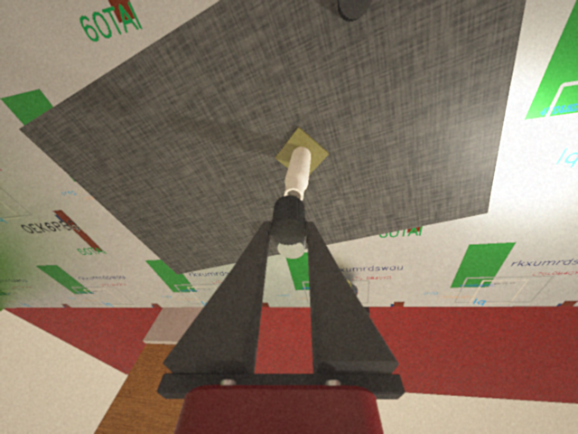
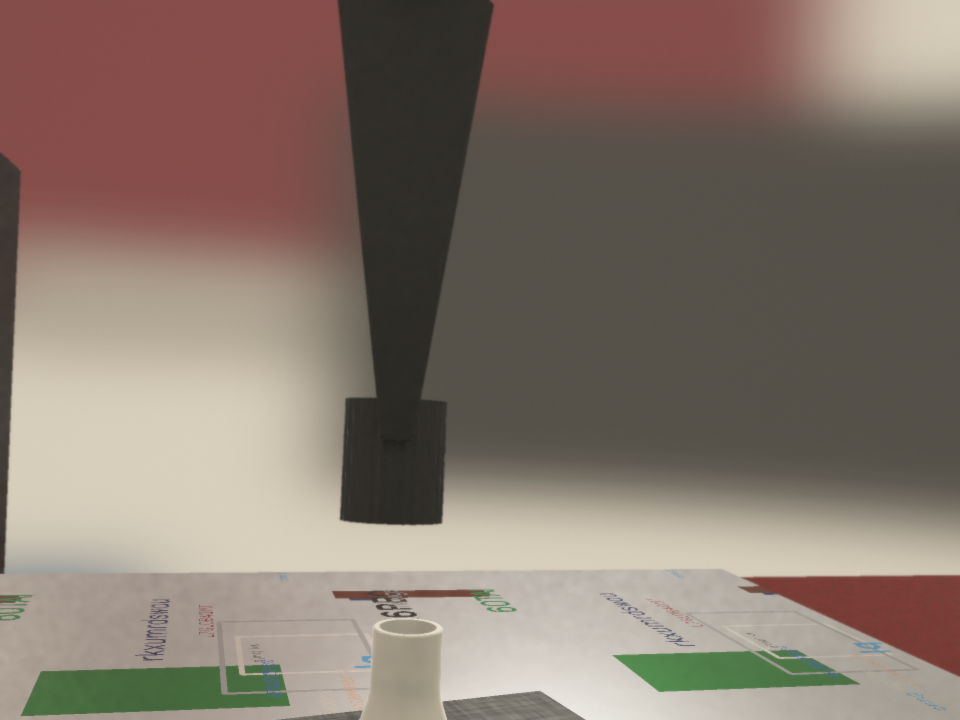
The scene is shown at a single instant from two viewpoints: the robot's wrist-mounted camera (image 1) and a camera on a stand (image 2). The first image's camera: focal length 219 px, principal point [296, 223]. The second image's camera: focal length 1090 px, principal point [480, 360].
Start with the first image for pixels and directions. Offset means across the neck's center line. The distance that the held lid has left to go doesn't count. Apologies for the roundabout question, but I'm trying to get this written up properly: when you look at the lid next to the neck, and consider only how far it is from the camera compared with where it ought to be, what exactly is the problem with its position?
It's too close to the camera
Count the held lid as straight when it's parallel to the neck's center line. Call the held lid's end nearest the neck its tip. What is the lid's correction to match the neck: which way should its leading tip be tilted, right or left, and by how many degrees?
Right, 5 degrees
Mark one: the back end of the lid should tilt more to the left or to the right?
left
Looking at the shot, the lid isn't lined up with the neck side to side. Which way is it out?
Left
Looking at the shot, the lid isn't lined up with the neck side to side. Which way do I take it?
Right
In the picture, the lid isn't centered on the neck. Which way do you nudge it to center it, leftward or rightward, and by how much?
Rightward, 1 mm
